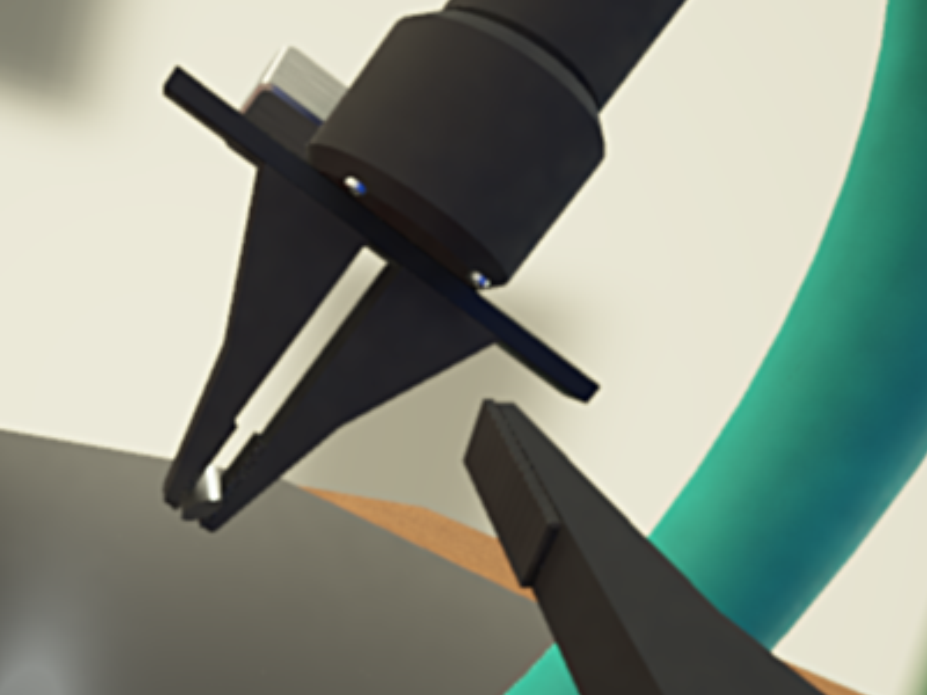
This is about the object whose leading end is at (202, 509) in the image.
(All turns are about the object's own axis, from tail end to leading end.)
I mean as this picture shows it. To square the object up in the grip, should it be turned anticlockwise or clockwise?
Anticlockwise
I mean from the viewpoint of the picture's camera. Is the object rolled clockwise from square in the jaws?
Yes
